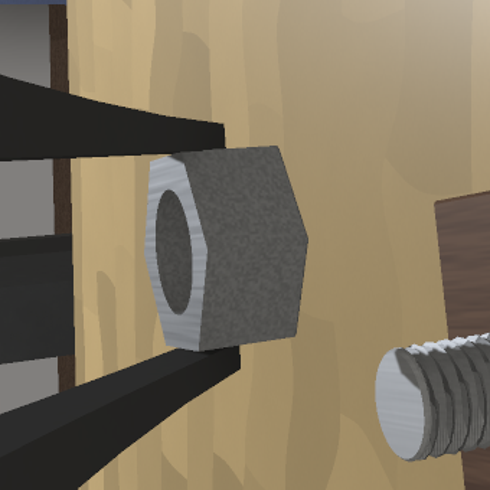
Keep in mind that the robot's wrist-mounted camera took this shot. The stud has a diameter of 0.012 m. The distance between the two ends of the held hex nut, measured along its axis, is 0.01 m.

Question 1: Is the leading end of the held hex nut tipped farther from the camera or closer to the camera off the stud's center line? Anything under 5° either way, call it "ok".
ok

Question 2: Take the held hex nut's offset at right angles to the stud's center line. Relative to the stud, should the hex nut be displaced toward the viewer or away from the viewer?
Toward the viewer

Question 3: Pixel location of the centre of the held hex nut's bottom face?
(268, 241)

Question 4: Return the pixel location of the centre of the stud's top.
(398, 405)

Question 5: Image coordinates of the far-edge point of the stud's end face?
(374, 404)

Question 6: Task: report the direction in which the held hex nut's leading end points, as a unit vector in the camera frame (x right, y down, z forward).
[0.87, -0.06, 0.49]

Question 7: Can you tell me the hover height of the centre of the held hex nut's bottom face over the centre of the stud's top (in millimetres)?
10

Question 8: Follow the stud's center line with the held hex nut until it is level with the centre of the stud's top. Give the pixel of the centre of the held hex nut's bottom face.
(357, 233)
